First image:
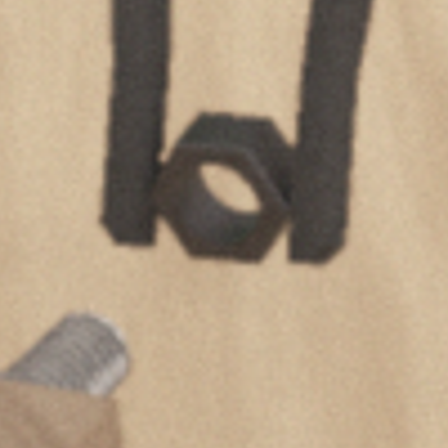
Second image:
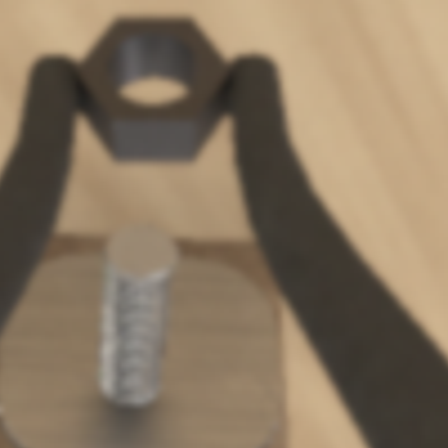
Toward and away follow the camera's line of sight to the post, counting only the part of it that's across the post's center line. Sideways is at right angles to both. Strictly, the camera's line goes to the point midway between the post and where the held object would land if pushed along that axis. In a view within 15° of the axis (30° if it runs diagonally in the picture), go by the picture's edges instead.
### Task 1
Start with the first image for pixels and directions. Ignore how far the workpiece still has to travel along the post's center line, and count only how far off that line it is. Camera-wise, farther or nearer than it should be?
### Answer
Nearer

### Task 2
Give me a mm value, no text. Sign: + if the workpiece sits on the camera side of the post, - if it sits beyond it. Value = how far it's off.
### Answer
1.4

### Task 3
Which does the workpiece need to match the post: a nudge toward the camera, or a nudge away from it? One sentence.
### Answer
It needs a nudge away from the camera.

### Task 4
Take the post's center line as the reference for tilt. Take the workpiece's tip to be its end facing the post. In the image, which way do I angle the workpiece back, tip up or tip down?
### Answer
Tip up

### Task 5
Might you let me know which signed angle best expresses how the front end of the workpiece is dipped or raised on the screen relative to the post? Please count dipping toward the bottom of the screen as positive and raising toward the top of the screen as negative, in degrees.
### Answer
+5°

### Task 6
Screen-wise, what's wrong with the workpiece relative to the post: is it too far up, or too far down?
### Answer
It's too far up on the screen.
